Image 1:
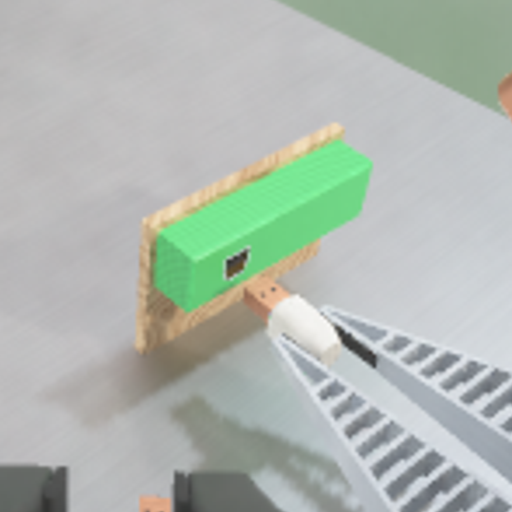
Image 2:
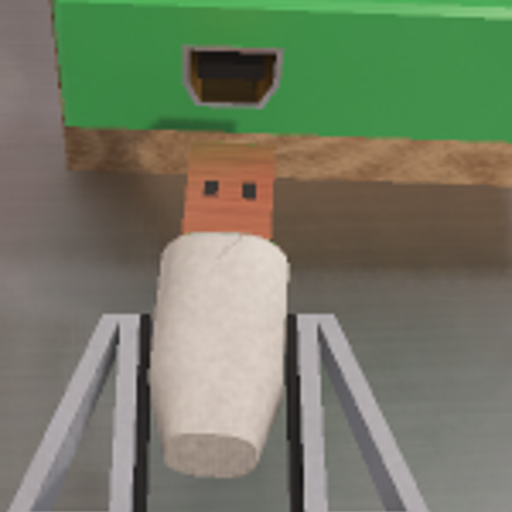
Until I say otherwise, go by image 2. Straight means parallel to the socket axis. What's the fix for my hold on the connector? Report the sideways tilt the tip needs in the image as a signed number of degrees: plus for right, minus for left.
-3°
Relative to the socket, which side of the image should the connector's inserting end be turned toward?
Left
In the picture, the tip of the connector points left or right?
right
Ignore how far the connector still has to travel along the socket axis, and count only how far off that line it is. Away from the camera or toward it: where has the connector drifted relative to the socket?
Away from it
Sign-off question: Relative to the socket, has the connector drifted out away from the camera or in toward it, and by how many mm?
Out away from the camera, 4.5 mm
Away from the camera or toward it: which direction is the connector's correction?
Toward the camera.
